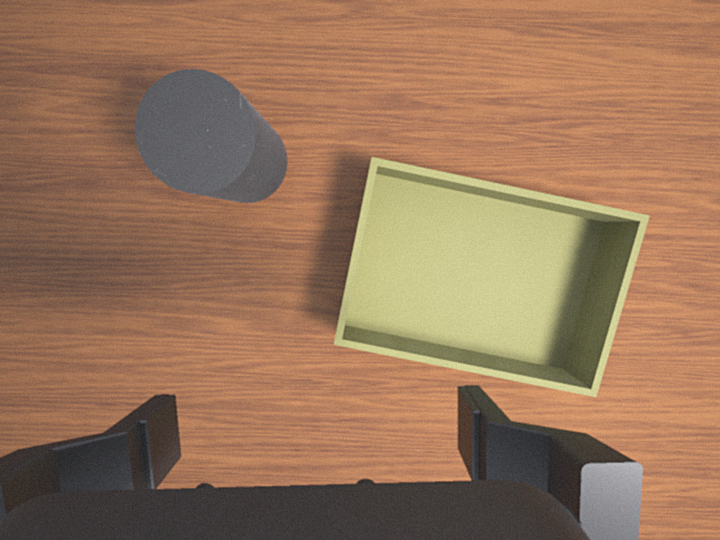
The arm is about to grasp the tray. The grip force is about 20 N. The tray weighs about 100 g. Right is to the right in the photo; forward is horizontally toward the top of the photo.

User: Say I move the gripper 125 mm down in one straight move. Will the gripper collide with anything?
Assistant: Yes.

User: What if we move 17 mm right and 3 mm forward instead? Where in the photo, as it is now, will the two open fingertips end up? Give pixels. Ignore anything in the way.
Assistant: [225, 416] and [504, 408]

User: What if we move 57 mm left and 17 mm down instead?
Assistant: [59, 402] and [305, 395]

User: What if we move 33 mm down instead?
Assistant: [214, 386] and [438, 380]

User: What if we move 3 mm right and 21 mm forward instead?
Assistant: [183, 369] and [466, 361]
